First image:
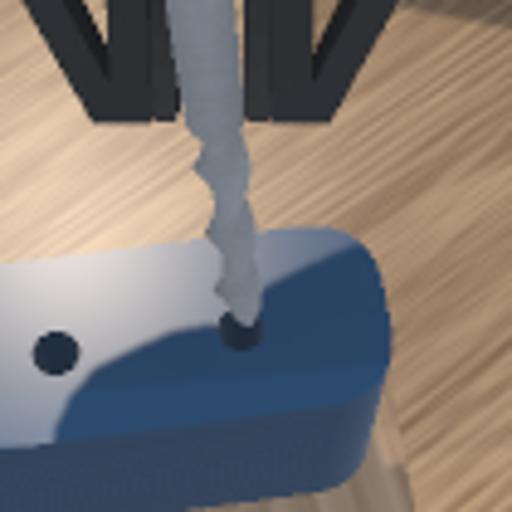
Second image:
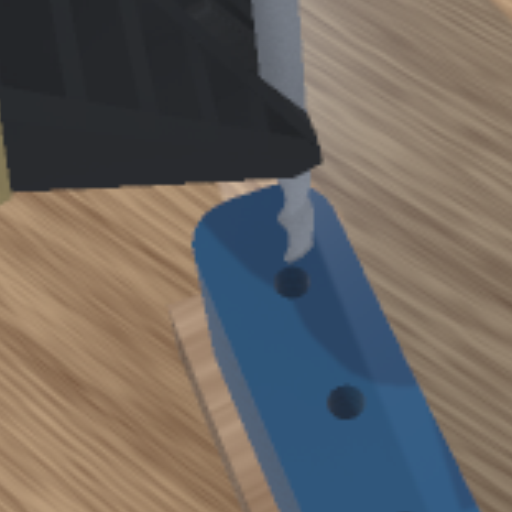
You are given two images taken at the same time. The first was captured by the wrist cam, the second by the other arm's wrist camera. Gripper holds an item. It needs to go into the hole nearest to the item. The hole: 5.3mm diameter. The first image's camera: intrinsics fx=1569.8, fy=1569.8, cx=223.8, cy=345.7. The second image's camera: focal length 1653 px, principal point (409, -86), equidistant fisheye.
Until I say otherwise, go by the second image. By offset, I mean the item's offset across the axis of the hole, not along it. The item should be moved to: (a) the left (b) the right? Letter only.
a
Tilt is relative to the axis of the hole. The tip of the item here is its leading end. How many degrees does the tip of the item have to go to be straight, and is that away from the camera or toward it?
4°, toward the camera
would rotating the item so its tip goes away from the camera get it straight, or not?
no
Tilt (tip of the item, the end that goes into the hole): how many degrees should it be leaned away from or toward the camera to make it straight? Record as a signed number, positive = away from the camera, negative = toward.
-4°
